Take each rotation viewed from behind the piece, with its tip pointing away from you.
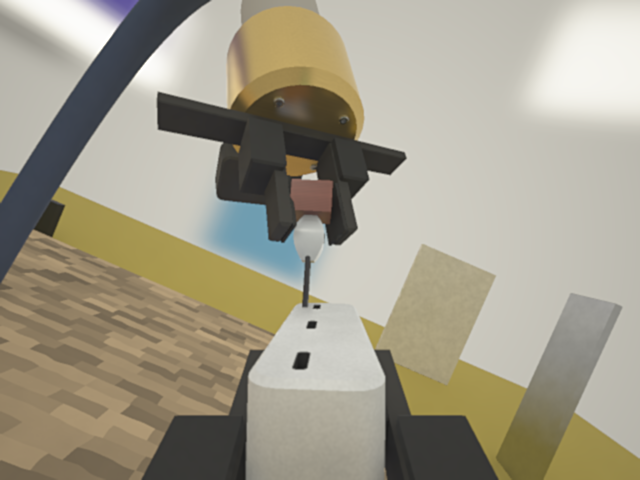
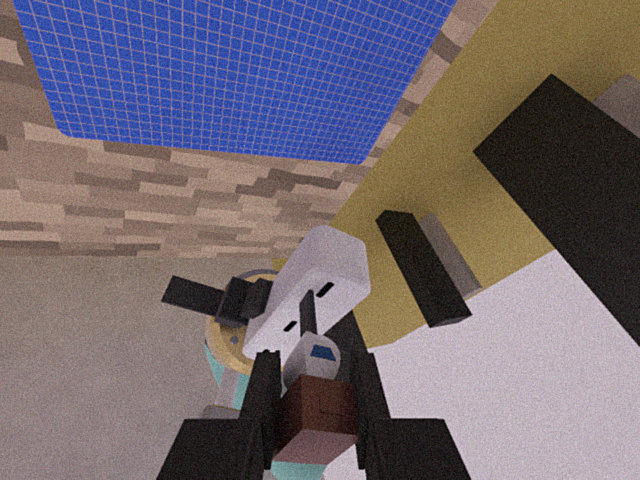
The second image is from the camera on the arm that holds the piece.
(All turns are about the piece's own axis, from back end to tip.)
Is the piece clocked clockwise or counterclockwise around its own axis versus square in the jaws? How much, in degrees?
26° clockwise
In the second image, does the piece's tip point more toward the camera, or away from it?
Away
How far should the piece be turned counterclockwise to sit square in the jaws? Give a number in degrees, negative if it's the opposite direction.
26
